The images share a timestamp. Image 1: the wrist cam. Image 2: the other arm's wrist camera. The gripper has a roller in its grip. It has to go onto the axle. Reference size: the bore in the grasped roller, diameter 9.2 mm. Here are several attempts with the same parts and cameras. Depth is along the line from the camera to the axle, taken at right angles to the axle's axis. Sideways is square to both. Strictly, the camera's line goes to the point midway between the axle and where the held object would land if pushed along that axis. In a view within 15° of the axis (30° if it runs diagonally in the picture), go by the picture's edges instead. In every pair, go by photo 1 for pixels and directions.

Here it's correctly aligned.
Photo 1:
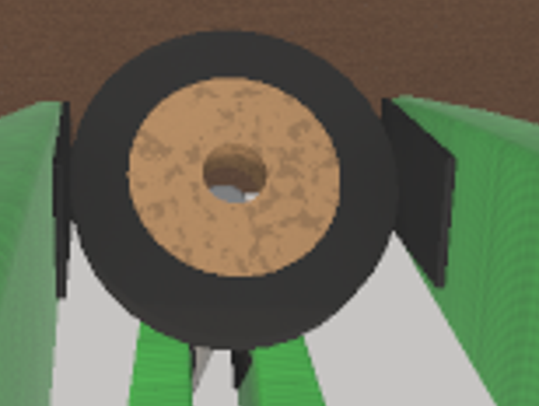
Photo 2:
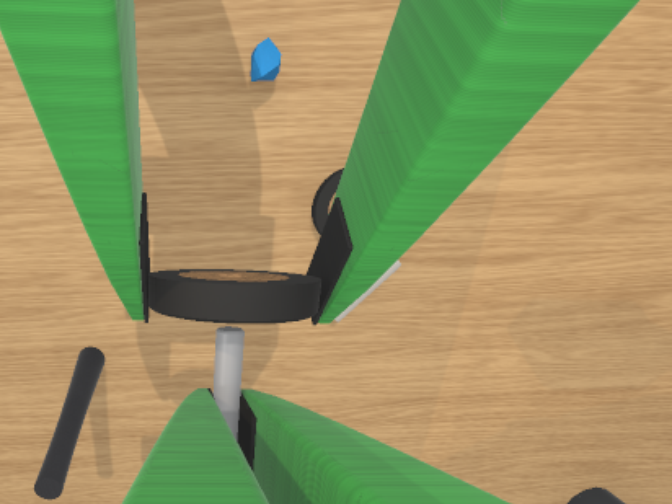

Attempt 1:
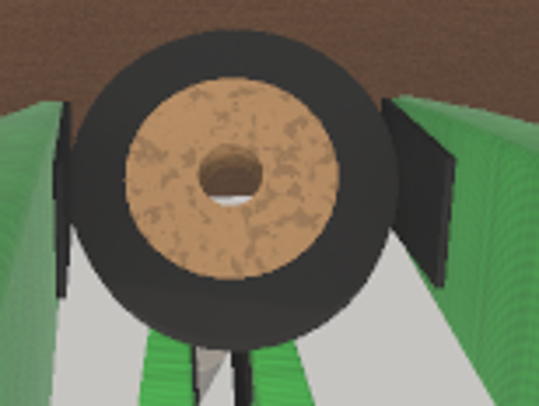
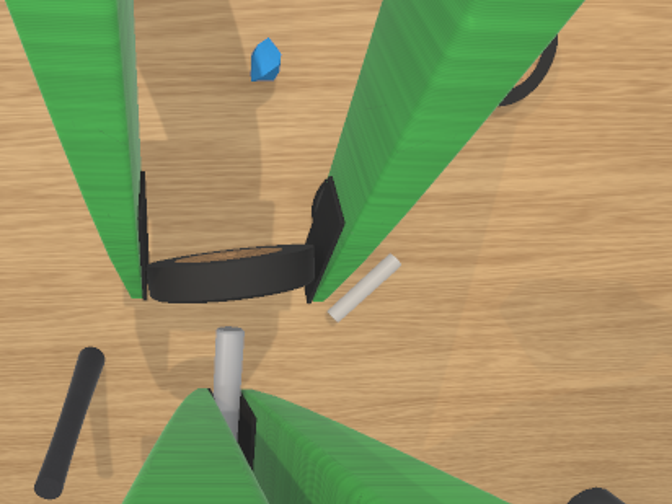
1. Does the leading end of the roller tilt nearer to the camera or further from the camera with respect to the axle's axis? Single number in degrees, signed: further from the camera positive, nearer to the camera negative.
4

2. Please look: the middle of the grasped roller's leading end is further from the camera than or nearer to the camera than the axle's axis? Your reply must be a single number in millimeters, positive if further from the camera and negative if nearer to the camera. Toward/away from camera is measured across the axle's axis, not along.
5

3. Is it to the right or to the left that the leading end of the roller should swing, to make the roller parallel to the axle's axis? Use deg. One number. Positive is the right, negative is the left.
-7

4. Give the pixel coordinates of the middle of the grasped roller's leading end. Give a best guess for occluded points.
(232, 194)

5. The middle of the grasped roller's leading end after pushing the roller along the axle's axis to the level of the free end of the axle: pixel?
(224, 218)

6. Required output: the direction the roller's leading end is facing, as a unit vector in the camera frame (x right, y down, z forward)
[0.09, 0.40, 0.91]

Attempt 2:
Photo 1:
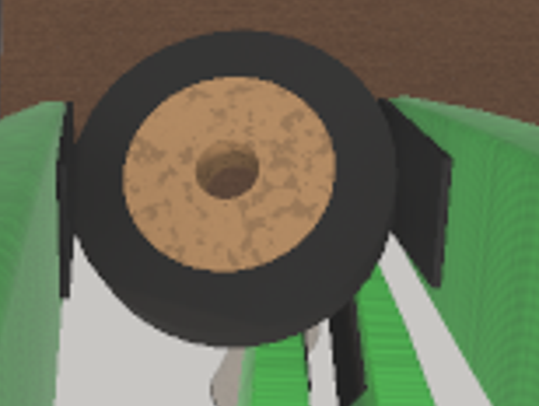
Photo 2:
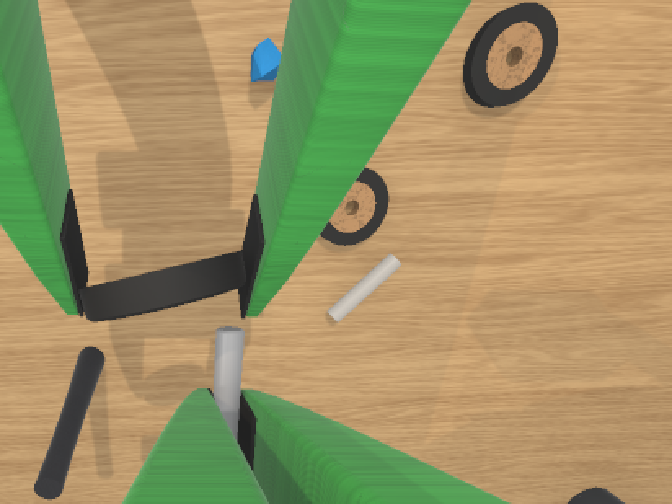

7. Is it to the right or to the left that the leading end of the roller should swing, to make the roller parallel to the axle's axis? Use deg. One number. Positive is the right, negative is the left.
-14

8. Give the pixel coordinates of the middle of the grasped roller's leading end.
(235, 194)

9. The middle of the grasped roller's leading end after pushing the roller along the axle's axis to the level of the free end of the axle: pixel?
(230, 209)

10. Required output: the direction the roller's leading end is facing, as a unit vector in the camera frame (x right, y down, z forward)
[0.20, 0.46, 0.86]

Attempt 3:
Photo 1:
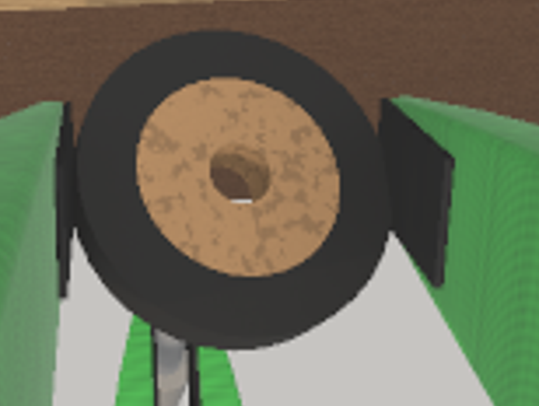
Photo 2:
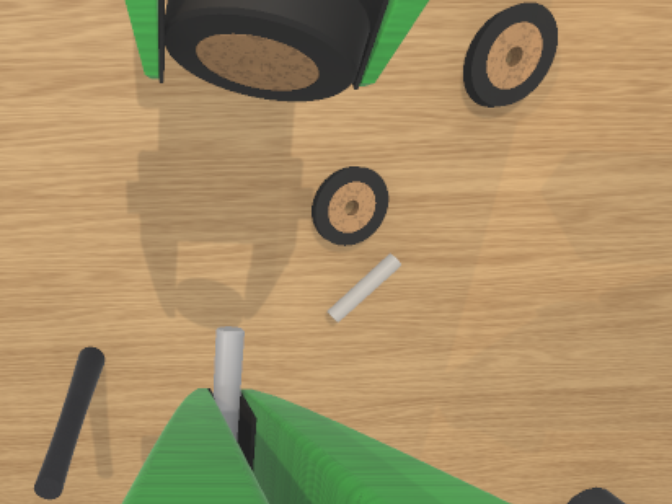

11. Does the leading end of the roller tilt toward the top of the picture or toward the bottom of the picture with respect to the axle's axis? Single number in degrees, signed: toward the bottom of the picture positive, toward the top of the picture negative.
1

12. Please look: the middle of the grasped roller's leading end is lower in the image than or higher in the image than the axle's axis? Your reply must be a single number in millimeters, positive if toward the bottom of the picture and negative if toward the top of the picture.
-1

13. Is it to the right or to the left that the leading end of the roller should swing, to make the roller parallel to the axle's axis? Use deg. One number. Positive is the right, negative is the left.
11

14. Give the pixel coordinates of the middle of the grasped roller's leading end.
(222, 194)

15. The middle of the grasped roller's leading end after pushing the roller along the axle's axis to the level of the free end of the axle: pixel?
(191, 299)

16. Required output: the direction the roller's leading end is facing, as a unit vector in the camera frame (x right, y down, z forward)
[-0.24, 0.42, 0.88]

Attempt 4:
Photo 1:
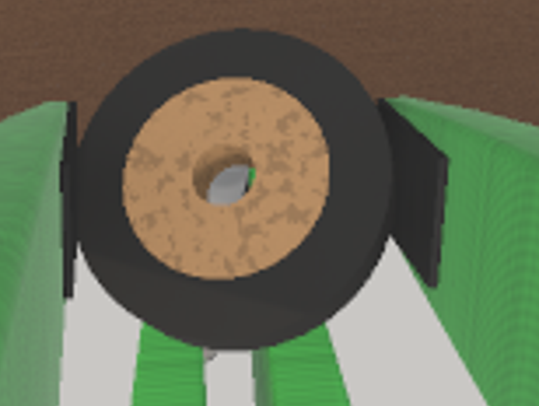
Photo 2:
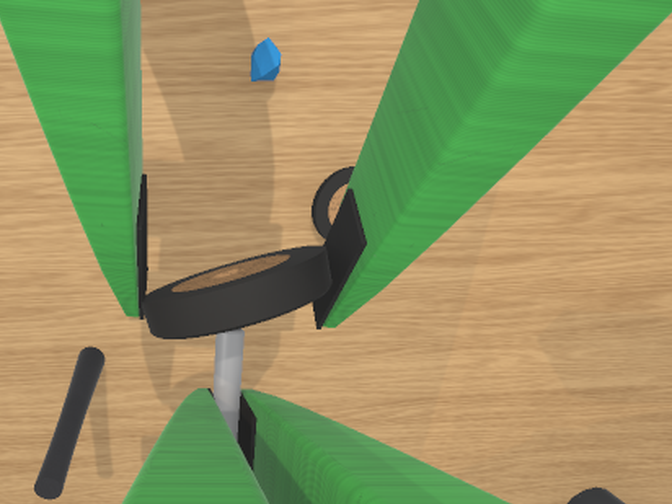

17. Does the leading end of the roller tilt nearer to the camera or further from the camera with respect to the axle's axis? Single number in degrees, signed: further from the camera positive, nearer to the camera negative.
5

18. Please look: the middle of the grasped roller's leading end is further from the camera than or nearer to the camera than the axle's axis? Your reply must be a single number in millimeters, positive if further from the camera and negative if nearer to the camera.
-11

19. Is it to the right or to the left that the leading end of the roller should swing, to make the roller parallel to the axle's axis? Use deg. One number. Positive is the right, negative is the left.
-17

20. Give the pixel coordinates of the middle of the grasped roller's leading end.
(237, 194)

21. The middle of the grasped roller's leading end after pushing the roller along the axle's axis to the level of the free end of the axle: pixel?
(233, 211)

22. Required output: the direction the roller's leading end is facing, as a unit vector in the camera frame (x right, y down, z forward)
[0.29, 0.39, 0.88]
